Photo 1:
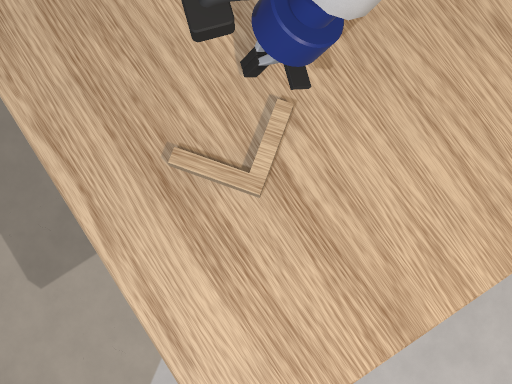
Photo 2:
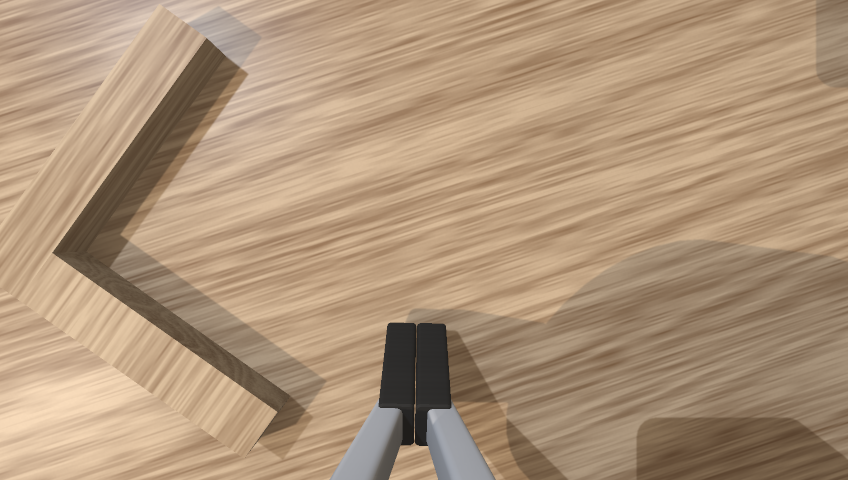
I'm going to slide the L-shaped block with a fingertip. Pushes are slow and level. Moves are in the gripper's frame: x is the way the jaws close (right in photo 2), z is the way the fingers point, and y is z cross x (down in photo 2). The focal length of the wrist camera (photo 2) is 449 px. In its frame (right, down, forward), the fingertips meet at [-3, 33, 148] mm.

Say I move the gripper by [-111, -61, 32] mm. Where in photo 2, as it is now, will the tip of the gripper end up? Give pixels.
[79, 125]

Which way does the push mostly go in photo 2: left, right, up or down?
left

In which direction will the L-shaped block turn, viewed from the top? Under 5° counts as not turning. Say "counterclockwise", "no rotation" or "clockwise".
counterclockwise
